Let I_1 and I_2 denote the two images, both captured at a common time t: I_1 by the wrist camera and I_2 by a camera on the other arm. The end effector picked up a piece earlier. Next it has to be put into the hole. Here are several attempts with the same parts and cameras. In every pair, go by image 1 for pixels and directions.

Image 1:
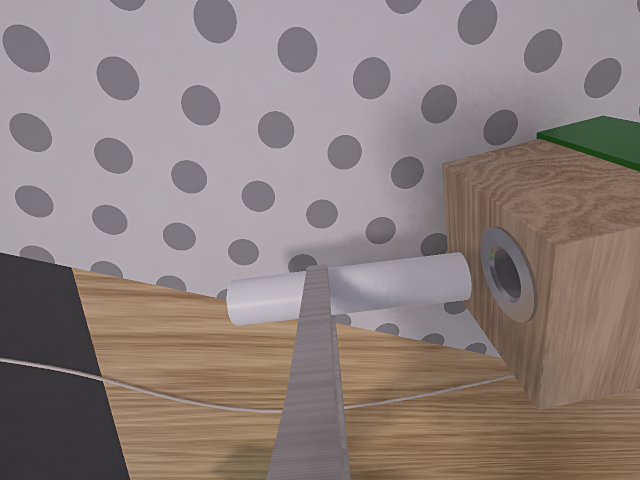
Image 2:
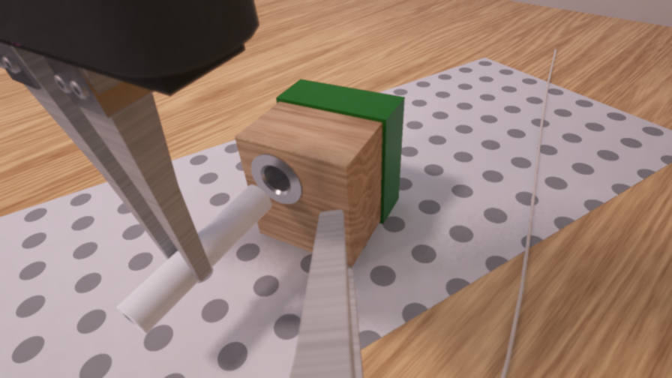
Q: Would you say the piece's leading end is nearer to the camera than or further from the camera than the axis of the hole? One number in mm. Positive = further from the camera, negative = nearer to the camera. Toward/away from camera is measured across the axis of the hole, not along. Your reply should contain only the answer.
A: +0.7

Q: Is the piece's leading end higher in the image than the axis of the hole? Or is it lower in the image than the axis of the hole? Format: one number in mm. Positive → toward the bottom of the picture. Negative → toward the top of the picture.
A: -2.8
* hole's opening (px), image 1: [503, 274]
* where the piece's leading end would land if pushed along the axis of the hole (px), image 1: [500, 266]

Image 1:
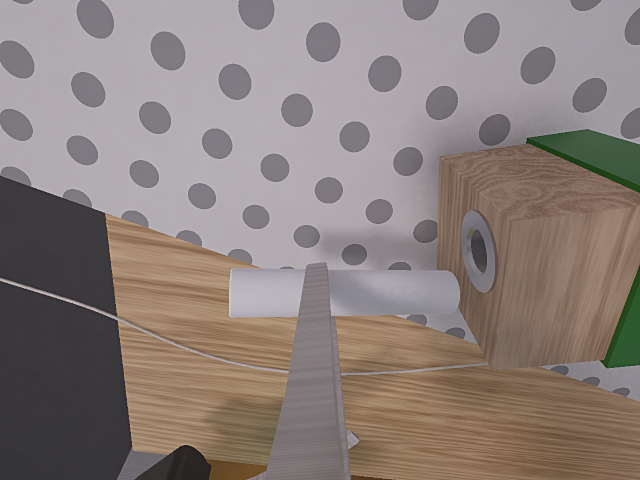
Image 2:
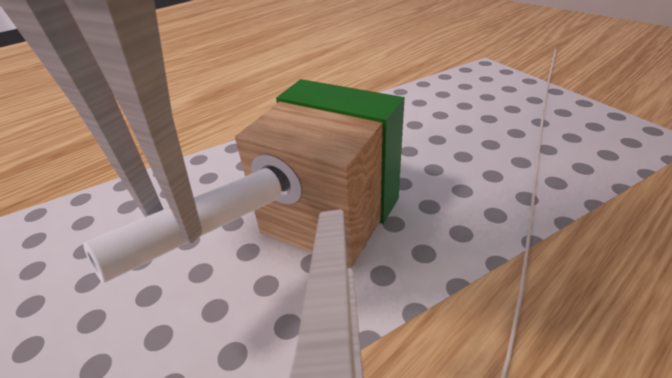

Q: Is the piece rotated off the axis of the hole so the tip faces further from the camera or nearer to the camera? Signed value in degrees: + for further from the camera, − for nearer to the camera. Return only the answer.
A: +17.1

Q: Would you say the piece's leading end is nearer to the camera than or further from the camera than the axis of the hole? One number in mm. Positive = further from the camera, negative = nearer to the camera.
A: -3.8

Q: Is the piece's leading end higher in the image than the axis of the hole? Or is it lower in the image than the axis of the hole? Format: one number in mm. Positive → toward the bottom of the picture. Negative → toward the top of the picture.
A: +15.4
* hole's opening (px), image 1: [476, 251]
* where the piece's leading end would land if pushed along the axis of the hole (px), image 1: [486, 287]

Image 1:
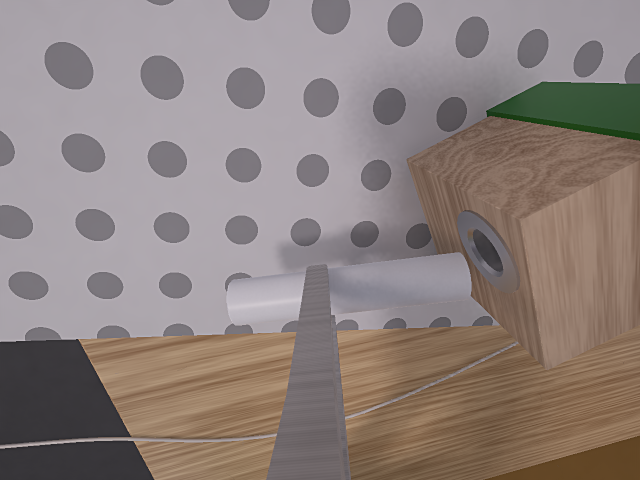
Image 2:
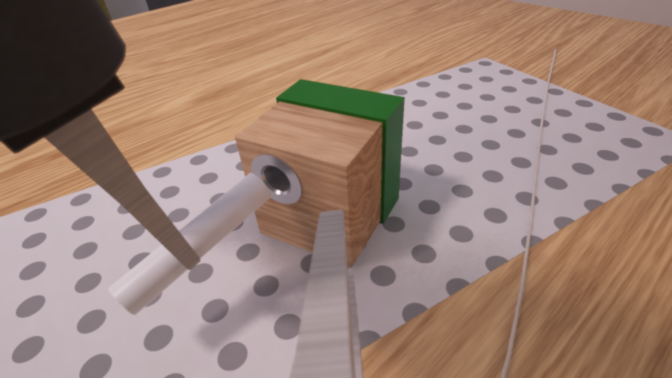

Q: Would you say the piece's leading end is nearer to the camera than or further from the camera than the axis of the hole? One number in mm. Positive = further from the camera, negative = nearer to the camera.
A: -4.5

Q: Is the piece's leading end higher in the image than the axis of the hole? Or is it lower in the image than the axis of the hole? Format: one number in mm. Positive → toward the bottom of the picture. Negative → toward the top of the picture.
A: +4.1
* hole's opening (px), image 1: [484, 252]
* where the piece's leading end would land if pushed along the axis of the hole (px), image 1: [494, 259]
